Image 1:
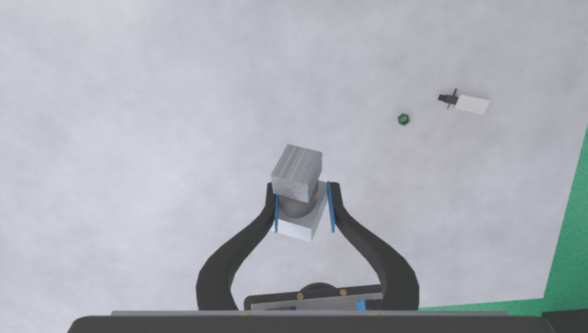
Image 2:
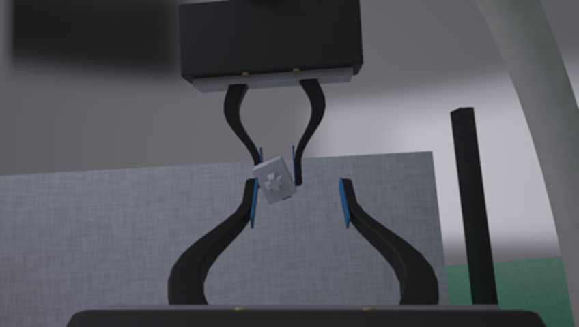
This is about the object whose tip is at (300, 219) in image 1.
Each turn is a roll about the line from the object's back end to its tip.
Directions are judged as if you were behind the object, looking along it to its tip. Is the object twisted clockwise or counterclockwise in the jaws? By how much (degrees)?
clockwise, 21°

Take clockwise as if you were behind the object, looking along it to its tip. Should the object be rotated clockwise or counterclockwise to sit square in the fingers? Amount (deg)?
counterclockwise, 21°
